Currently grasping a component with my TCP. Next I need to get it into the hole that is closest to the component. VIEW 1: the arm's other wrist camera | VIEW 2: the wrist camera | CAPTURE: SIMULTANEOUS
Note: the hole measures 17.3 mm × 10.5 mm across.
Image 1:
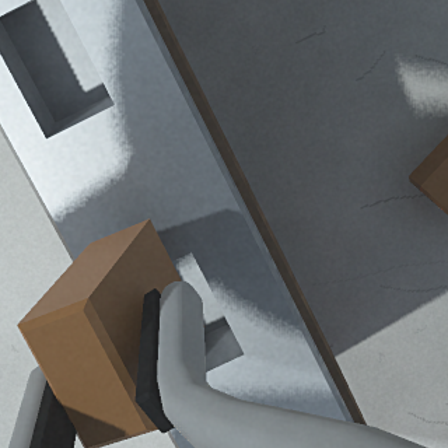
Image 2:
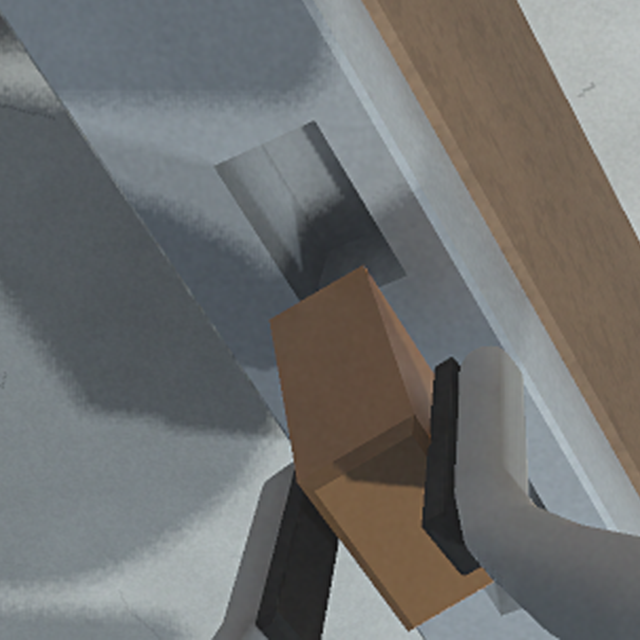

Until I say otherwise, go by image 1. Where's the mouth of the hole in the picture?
[185, 319]
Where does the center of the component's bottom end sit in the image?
[148, 282]
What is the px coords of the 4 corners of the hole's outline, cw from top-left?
[125, 284], [191, 252], [244, 354], [179, 384]
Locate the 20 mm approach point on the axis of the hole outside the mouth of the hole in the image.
[192, 387]
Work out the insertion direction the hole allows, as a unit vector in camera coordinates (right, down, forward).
[-0.01, -0.21, 0.98]
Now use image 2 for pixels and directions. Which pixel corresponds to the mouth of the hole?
[311, 221]
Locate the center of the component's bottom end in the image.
[361, 356]
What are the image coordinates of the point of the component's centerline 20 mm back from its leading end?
[401, 493]
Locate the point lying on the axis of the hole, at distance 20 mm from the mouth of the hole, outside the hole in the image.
[269, 347]
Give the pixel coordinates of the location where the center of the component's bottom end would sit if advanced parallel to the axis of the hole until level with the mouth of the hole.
[372, 306]
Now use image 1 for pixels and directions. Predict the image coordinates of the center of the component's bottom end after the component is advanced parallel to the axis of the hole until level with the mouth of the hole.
[148, 261]
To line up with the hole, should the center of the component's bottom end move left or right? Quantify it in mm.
right, 4.6 mm
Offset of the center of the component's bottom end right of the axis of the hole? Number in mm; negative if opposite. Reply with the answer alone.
-4.6
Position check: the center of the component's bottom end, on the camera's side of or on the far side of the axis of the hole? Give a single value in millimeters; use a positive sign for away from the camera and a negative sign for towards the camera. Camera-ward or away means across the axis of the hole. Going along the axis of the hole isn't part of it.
-9.1
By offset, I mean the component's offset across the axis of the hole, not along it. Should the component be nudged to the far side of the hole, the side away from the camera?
Yes
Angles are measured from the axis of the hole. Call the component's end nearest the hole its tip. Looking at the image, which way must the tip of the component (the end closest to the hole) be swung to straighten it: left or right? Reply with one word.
left
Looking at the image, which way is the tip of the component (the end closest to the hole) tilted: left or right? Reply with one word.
right
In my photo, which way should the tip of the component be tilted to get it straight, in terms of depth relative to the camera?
Away from the camera
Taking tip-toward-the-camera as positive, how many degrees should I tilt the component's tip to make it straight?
-3 degrees
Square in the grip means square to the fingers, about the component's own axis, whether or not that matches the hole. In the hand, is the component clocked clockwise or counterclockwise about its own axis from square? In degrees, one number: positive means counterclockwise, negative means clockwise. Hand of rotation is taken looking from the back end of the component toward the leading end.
-8
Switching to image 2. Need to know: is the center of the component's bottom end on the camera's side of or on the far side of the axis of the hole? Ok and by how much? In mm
far side, 7.1 mm
